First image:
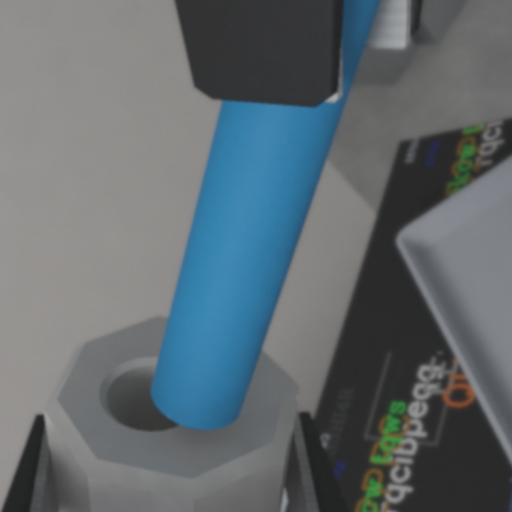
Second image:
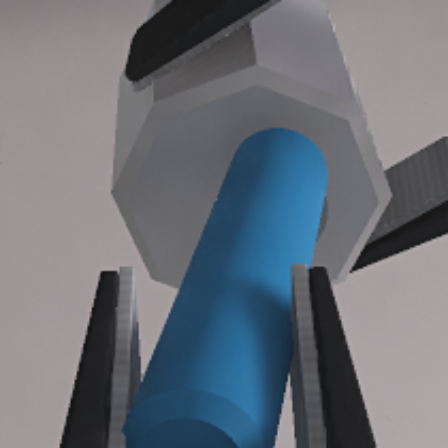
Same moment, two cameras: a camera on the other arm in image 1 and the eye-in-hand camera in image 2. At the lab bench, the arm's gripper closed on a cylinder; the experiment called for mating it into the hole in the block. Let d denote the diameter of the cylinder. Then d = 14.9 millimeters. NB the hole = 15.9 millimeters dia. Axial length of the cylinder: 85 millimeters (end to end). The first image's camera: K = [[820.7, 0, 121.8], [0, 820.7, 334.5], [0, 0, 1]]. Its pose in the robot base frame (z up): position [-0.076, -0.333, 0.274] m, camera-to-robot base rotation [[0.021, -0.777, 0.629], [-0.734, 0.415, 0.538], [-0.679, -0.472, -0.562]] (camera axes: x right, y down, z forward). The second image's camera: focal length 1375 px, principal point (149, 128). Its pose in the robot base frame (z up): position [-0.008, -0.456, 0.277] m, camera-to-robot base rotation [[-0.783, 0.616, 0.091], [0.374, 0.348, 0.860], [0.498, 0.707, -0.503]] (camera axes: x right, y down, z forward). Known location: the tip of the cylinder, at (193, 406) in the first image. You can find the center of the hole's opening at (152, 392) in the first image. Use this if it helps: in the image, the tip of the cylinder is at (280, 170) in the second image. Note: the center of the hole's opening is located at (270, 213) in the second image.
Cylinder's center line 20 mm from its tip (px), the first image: (222, 306)
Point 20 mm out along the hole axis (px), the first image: (150, 300)
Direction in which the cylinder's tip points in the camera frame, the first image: [-0.17, 0.79, 0.59]
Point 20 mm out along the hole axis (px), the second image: (280, 279)
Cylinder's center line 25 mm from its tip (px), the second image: (261, 231)
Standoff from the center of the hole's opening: 3 mm
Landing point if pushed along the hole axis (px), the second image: (278, 161)
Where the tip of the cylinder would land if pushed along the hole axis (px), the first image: (193, 419)
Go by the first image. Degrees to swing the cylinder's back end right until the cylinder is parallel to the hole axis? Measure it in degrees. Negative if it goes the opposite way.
-11
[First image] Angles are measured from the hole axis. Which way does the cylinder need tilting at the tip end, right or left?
Right
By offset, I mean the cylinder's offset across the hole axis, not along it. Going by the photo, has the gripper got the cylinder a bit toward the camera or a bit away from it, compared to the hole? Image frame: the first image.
A bit toward the camera, 6 mm.
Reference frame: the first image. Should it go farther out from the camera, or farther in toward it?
Farther out from the camera, 6 mm.
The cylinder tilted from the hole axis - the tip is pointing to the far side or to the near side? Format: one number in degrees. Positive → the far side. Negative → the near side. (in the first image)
-5
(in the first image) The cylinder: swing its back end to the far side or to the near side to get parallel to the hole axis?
Near side
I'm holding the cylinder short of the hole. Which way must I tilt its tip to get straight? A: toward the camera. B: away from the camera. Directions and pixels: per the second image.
A
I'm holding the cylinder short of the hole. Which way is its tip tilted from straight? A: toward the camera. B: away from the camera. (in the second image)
B
